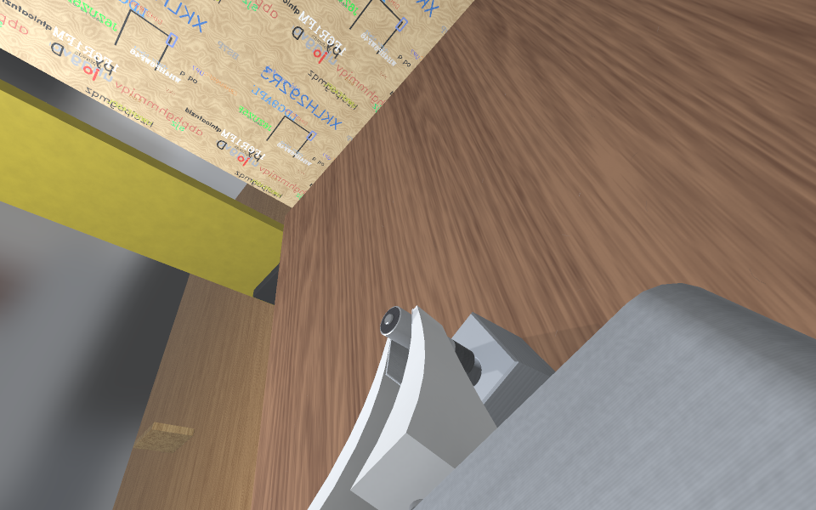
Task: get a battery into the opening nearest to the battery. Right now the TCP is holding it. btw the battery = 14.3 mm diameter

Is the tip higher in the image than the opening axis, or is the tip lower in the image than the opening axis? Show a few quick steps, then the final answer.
Tip at (464, 363), opening at (468, 371)
Gap along the axis ≈ 1.1 mm
Pushed straight in, it lands at (465, 364)
Its miss has a component of 6.2 px toward the top of the picture
Scale that way ≈ 2.04 px/mm
Offset = 6.2 / 2.04 = 3.0 mm
Final answer: higher
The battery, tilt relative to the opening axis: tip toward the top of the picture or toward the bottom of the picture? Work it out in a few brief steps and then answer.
Tip at (464, 363)
50 mm back along its center line: (389, 319)
If it were straight, that would be at (390, 333)
The difference has a component of 12.1 px toward the top of the picture
At about 2.32 px/mm, that's 12.1 / 2.32 = 5.2 mm
Its rear end leans asin(5.2 / 50) = 6° that way, so its tip points toward the bottom of the picture
Final answer: down
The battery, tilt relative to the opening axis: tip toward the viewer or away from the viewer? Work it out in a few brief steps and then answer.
Tip at (464, 363)
50 mm back along its center line: (389, 319)
If it were straight, that would be at (390, 333)
The difference has a component of 6.8 px away from the viewer
At about 1.36 px/mm, that's 6.8 / 1.36 = 5.0 mm
Its rear end leans asin(5.0 / 50) = 6° that way, so its tip points toward the viewer
Final answer: toward
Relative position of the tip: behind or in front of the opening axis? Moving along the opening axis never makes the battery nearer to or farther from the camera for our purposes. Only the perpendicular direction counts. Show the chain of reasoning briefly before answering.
Tip at (464, 363), opening at (468, 371)
Gap along the axis ≈ 1.1 mm
Pushed straight in, it lands at (465, 364)
Its miss has a component of 5.0 px away from the viewer
Scale that way ≈ 1.54 px/mm
Offset = 5.0 / 1.54 = 3.2 mm
Final answer: behind
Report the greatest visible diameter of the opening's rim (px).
32
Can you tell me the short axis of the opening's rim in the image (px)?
24
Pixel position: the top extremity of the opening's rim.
(473, 356)
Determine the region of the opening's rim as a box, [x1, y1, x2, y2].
[456, 356, 481, 387]
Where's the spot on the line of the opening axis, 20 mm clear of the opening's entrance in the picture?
(441, 361)
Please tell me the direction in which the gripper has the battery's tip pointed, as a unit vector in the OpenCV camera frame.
[0.73, 0.51, 0.45]
